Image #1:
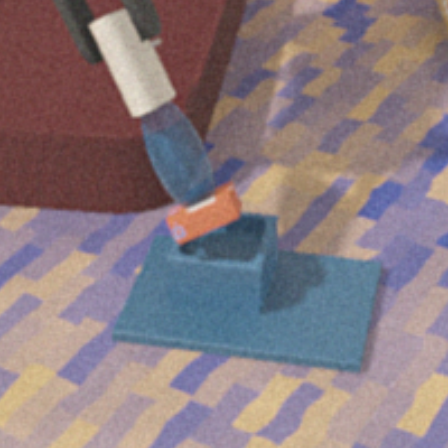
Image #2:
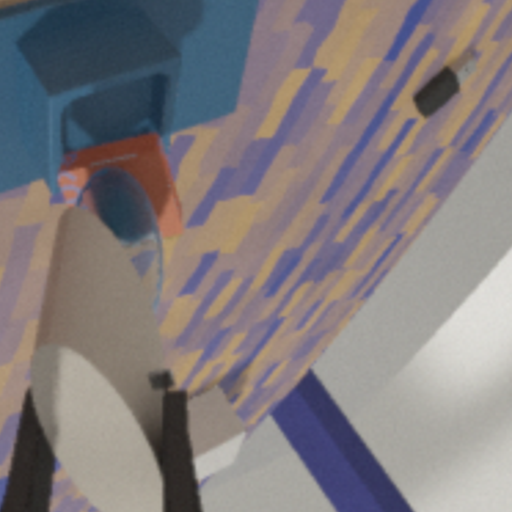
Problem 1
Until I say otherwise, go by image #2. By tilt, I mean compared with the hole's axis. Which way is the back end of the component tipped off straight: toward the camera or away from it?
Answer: The back end is tipped toward the camera.

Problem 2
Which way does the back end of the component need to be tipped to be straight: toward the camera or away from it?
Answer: The back end needs to be tipped away from the camera.

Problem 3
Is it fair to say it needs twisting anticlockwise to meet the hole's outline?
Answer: No

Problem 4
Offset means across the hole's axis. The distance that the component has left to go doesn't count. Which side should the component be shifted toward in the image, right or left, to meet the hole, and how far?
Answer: Right, 5.8 mm

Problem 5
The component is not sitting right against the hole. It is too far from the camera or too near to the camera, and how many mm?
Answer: Too far from the camera, by 6.7 mm.

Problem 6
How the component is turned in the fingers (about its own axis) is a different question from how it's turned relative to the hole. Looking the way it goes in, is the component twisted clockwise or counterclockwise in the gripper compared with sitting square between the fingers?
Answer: It's twisted counterclockwise in the gripper.

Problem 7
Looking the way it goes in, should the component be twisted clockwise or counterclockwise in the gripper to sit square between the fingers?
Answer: It should be twisted clockwise in the gripper.

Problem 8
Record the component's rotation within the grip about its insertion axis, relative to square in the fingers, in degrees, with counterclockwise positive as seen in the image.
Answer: +15°

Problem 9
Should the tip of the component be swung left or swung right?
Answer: It should be swung left.
